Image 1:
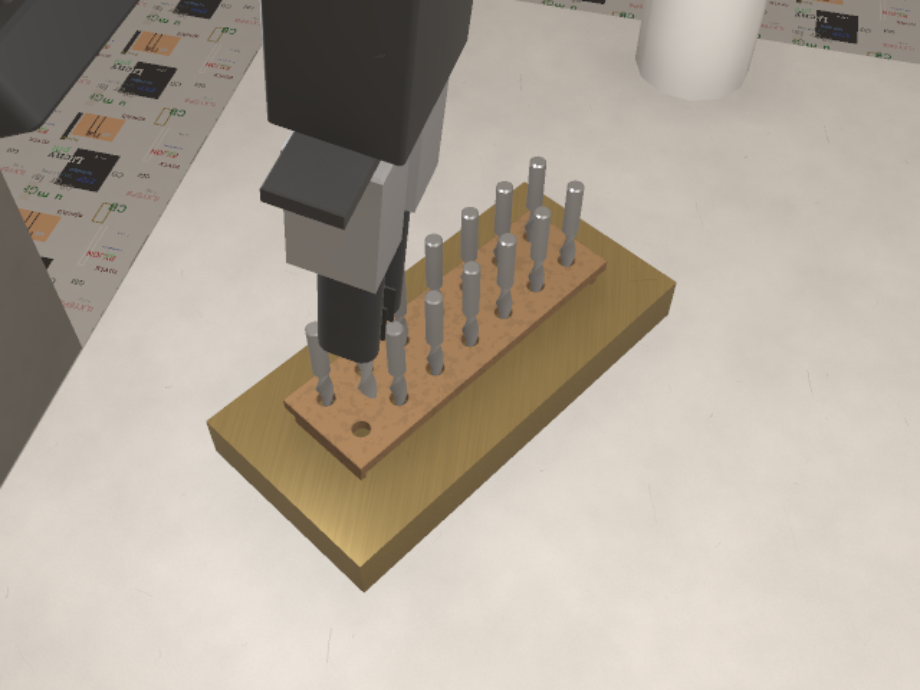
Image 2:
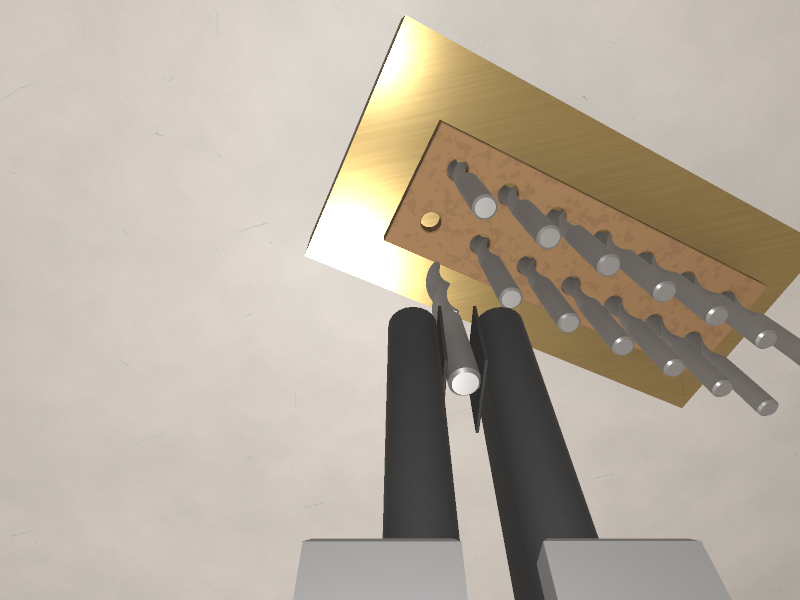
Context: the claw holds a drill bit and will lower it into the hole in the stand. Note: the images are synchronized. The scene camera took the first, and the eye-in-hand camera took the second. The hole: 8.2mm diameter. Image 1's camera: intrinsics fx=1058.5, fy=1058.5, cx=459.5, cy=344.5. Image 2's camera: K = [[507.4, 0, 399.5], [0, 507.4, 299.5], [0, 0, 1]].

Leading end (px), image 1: [368, 393]
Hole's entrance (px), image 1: [361, 428]
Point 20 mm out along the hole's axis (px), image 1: [357, 402]
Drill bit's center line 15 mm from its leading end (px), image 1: [365, 371]
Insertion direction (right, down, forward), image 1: [-0.01, 0.60, 0.80]
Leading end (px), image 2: [434, 271]
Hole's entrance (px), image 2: [431, 222]
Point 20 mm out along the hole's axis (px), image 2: [437, 239]
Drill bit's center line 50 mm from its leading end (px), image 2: [454, 345]
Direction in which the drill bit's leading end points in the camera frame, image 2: [-0.05, -0.43, 0.90]
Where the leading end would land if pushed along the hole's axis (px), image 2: [424, 238]
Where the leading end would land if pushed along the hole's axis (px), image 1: [373, 437]
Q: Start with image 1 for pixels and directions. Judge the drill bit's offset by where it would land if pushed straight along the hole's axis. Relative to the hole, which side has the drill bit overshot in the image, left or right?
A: Right
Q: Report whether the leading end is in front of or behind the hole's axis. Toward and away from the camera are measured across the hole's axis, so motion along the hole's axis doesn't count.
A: In front
